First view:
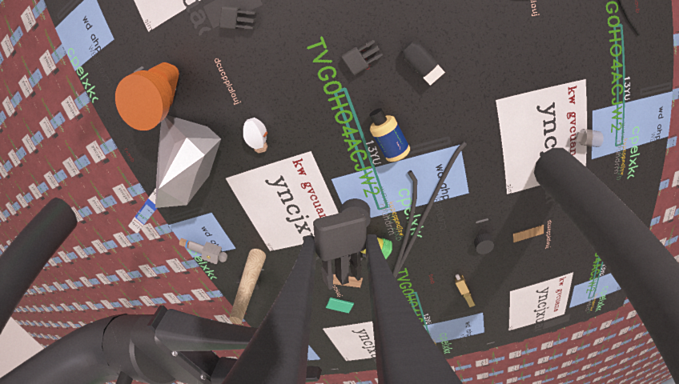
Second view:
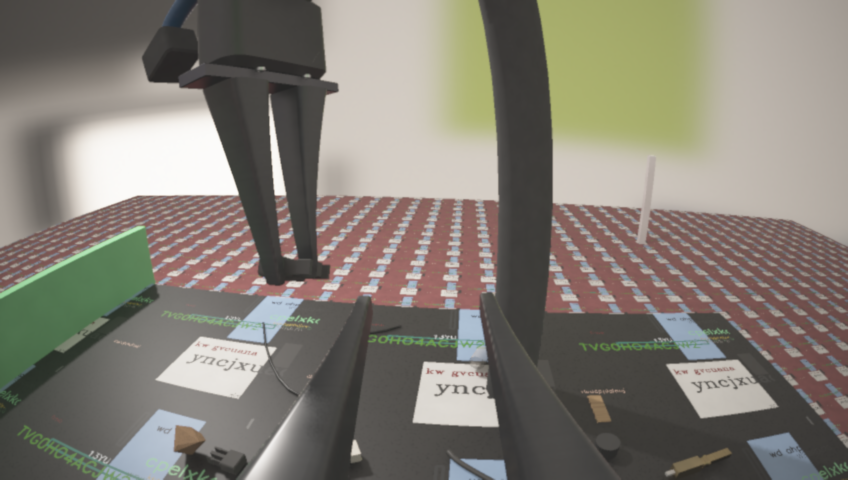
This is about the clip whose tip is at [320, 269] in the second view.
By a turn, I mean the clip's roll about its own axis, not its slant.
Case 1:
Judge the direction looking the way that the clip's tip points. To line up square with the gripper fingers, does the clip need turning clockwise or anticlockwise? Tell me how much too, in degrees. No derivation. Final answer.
Clockwise, 24°
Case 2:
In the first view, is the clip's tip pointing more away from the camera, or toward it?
Away
